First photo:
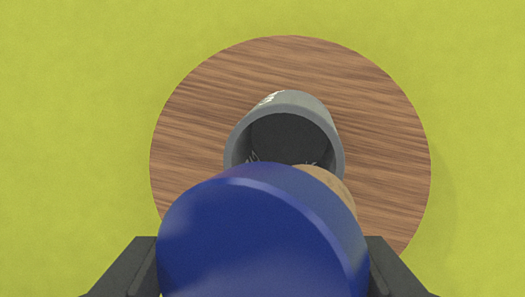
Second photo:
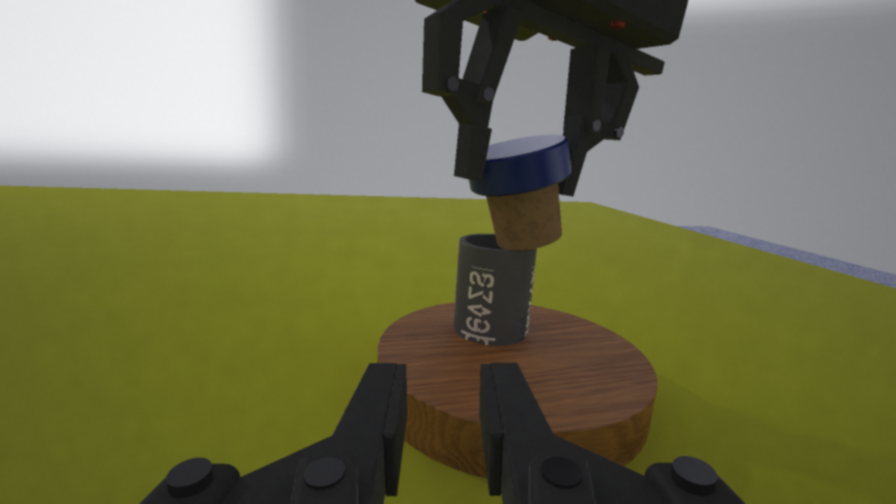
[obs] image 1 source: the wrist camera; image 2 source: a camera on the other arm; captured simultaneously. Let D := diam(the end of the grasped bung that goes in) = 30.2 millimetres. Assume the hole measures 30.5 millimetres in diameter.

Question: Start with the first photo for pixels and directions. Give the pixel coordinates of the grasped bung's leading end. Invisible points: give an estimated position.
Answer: [306, 212]
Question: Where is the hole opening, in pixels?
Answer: [282, 164]
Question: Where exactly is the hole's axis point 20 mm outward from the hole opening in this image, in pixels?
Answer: [277, 189]
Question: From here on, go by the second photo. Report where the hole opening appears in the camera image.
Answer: [498, 241]
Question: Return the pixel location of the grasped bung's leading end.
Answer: [529, 237]
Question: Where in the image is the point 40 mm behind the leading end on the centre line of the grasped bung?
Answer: [514, 147]
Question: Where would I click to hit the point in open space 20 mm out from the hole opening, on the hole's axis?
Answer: [501, 197]
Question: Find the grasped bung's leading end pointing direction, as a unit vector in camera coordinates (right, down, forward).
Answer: [0.21, 0.91, 0.35]
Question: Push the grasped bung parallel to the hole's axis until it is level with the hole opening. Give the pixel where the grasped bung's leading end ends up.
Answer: [528, 246]
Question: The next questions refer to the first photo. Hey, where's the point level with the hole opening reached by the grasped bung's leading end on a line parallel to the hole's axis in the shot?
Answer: [306, 206]
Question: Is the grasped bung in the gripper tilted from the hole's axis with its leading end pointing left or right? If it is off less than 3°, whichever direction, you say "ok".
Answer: Right
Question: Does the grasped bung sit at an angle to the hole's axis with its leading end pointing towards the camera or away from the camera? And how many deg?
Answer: Away, 1°
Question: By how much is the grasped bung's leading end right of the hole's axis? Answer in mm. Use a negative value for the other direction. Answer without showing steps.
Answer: 8.1
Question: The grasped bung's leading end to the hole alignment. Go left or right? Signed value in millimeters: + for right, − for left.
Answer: -8.1
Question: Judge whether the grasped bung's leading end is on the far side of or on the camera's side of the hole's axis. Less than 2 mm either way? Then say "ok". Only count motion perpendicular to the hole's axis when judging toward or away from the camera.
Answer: Far side
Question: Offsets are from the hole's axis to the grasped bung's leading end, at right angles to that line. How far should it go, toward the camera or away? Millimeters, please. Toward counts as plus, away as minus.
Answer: +12.2 mm
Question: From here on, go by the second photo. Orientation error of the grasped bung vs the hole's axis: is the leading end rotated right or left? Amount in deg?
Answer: Right, 14°
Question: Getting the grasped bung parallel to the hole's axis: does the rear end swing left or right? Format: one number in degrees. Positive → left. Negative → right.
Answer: -14
